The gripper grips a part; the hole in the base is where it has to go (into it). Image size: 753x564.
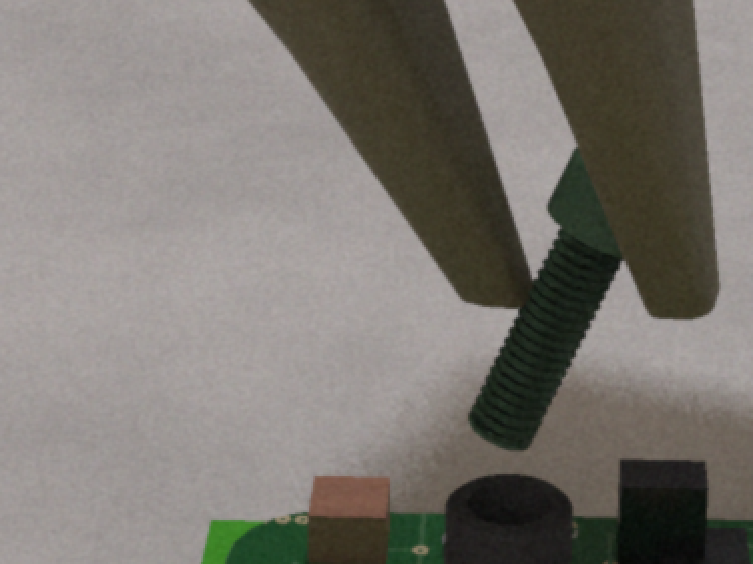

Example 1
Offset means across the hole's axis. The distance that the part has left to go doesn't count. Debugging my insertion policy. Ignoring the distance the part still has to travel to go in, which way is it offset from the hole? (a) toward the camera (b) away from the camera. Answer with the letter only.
b

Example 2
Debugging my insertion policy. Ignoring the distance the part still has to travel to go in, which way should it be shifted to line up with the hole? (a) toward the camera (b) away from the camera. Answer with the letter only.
a

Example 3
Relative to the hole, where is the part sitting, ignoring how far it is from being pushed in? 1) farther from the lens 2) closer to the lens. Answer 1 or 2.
1

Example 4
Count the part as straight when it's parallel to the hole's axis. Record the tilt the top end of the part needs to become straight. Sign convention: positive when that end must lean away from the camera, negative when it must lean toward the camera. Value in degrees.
-3.0°

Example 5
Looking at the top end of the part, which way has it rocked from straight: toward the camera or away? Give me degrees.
Away from the camera, 3.0°

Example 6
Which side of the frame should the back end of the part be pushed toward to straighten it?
Left

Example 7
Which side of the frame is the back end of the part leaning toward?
Right

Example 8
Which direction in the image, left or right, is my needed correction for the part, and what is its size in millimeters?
Right, 1.0 mm

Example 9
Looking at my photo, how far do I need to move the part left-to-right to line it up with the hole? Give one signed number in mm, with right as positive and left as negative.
+1.0 mm

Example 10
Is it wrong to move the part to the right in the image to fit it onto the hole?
No
